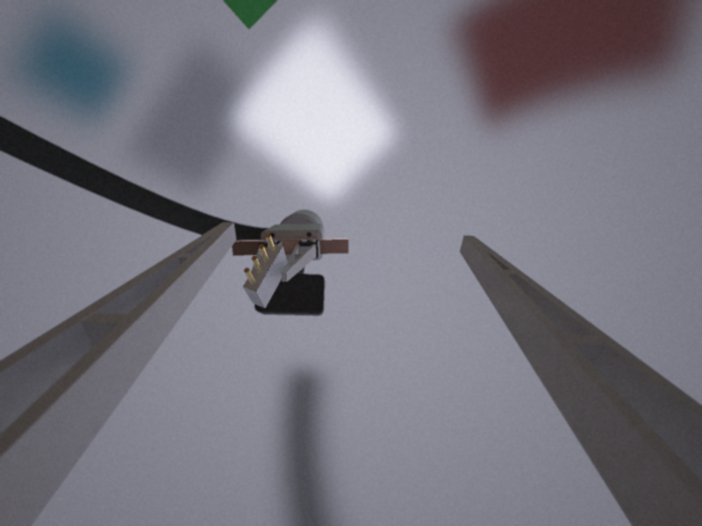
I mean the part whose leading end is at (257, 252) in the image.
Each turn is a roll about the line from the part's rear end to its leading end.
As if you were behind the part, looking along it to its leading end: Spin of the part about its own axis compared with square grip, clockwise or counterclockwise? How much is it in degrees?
Counterclockwise, 23°
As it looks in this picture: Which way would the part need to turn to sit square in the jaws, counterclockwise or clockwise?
Counterclockwise
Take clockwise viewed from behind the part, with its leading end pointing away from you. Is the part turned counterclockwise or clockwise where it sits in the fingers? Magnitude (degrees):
Counterclockwise, 23°
